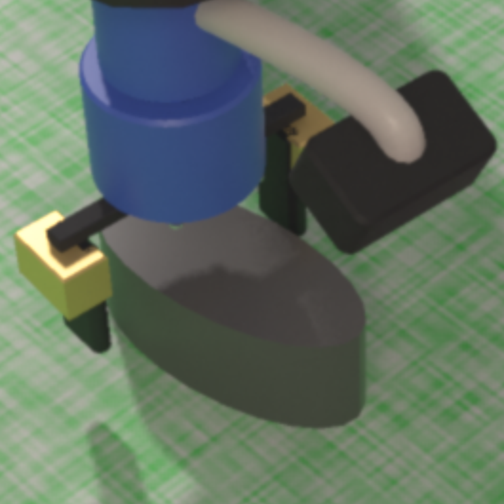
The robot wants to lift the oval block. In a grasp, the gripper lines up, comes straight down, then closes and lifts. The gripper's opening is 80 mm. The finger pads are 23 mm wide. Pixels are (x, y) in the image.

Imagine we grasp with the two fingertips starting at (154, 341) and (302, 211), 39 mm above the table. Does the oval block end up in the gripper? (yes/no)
yes
